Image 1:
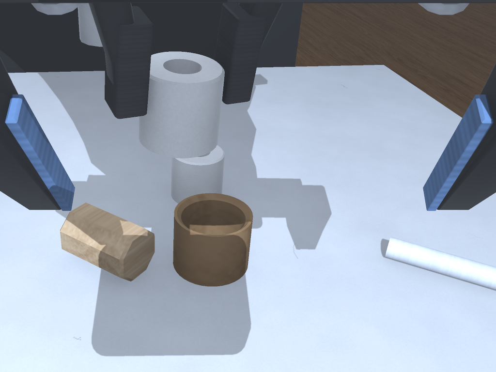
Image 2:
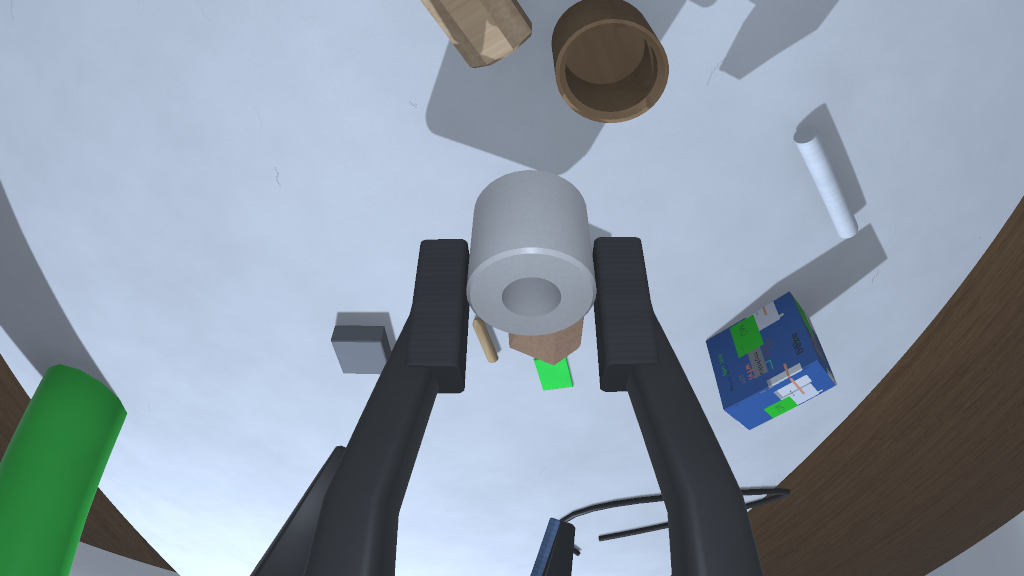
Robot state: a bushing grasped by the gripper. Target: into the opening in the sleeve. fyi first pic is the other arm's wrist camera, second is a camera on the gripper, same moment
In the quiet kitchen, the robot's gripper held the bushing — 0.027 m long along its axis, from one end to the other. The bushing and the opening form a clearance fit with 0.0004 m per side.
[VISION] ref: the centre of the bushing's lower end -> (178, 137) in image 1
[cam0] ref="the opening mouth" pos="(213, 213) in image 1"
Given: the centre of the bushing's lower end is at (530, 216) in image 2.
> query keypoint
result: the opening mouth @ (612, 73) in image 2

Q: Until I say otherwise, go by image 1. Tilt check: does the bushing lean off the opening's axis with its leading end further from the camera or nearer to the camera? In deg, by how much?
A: 3° further
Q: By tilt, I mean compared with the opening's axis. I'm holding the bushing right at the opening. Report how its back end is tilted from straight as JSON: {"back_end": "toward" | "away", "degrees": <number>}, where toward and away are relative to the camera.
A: {"back_end": "toward", "degrees": 3}
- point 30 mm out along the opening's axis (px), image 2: (627, 115)
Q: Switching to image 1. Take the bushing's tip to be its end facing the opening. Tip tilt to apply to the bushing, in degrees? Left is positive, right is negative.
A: -2°
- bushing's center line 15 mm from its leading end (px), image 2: (531, 257)
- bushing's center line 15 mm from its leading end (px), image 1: (180, 100)
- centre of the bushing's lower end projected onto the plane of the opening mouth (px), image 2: (529, 123)
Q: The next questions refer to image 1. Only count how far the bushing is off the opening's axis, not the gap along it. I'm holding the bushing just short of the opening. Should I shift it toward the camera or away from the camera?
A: I should shift it away from the camera.
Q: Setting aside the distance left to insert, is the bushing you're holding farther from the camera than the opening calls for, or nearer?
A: Nearer
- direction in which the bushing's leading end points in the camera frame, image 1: [-0.11, 0.83, 0.55]
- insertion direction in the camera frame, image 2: [0.01, -0.69, 0.72]
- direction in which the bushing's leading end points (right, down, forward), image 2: [0.01, -0.74, 0.68]
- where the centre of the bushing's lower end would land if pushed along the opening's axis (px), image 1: (175, 249)
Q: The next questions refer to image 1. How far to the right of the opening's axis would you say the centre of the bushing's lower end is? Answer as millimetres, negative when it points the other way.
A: -15.4
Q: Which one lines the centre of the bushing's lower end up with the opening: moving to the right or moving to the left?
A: right
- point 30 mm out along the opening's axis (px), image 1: (217, 154)
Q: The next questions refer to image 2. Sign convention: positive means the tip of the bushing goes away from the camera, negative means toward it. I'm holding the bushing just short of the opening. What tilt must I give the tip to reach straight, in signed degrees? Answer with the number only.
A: 4
